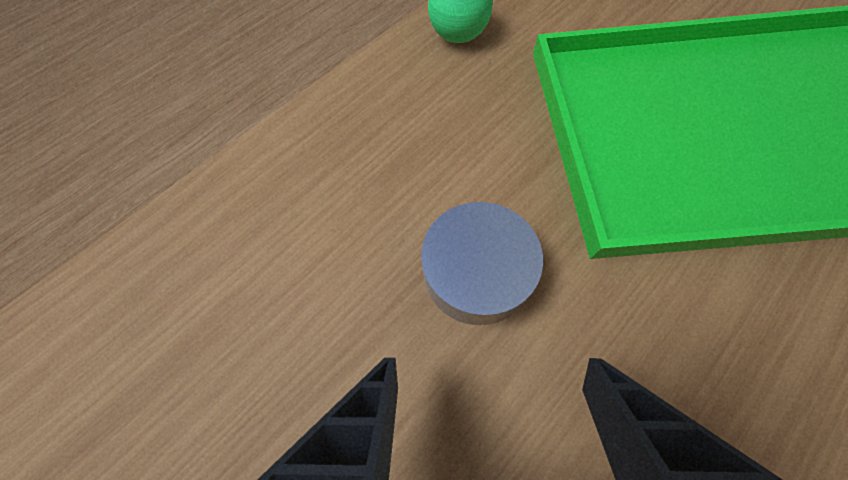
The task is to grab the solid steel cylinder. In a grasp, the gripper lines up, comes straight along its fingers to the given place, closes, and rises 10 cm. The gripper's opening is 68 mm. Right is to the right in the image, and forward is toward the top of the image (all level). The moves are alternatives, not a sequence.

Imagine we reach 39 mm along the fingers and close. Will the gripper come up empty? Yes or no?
Yes

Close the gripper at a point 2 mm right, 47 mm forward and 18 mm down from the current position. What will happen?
It's held firmly, and lifts cleanly.

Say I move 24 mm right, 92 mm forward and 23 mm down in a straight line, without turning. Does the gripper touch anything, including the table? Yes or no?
Yes

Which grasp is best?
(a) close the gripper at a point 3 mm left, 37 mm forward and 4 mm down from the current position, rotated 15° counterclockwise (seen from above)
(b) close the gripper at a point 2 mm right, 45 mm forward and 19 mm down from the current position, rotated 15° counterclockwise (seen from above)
(b)

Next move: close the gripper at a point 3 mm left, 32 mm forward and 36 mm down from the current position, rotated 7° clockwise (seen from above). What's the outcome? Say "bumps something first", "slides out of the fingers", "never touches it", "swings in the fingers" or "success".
bumps something first

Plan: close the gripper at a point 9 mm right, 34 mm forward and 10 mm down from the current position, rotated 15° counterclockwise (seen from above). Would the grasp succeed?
No

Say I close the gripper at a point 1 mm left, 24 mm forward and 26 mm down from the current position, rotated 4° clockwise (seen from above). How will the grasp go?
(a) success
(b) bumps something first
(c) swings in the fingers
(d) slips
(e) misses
d

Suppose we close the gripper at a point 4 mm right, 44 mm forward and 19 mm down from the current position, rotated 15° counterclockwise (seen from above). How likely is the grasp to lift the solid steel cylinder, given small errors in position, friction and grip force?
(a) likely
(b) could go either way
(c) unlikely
b

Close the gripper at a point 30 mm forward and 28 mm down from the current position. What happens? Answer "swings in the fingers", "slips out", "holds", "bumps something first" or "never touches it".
slips out

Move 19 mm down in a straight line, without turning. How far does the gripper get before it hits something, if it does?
All the way

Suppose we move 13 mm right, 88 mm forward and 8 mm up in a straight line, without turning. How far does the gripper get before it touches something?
All the way
